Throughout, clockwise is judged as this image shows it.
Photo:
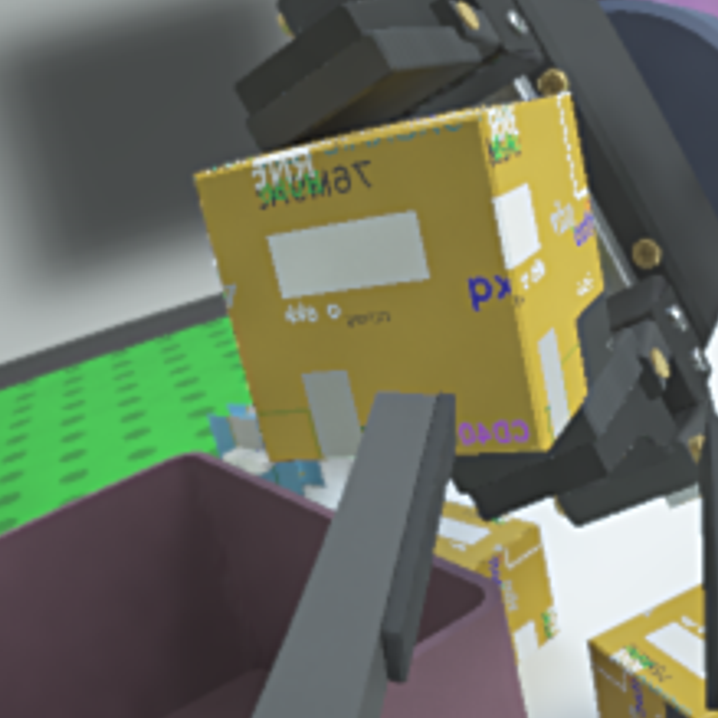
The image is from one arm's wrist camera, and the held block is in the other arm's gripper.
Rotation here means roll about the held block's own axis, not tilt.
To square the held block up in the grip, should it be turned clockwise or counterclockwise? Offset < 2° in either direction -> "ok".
Counterclockwise

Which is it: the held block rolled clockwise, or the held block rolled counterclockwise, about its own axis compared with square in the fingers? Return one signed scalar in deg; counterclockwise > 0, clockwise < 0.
-19
